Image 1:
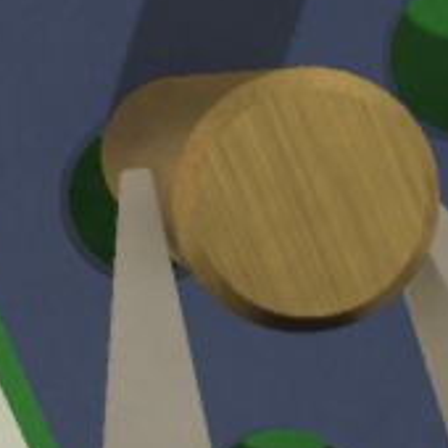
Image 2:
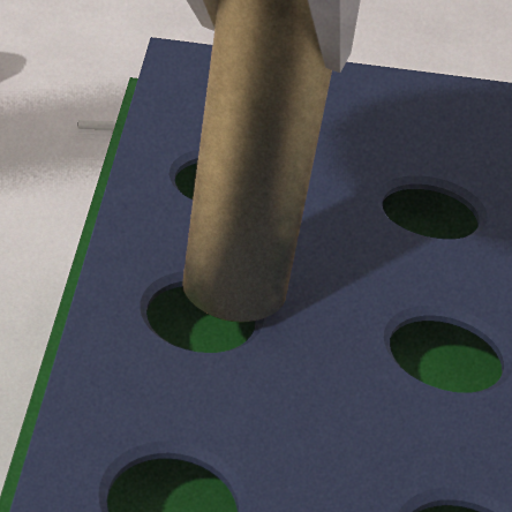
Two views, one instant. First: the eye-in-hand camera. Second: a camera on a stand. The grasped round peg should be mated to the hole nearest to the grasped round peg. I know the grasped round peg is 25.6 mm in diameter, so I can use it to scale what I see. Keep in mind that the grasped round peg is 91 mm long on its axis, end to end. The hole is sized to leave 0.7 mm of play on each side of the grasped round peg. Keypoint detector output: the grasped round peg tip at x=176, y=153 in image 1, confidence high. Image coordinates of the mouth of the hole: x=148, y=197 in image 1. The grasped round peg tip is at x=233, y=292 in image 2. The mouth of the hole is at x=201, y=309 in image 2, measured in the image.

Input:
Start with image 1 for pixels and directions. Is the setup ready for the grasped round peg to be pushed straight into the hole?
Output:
No. Move the grasped round peg 4.3 mm left and 7.7 mm down in the image. Then guide it straight in.
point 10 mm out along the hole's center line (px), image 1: x=155, y=203
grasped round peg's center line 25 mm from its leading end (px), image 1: x=200, y=162
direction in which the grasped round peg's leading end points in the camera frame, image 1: [0.00, -0.10, 1.00]
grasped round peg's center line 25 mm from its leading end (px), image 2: x=246, y=211
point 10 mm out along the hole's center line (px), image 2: x=206, y=278
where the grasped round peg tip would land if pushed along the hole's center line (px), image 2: x=232, y=300
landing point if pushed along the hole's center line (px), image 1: x=174, y=152

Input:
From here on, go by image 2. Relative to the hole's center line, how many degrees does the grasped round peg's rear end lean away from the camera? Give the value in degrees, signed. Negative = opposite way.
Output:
0
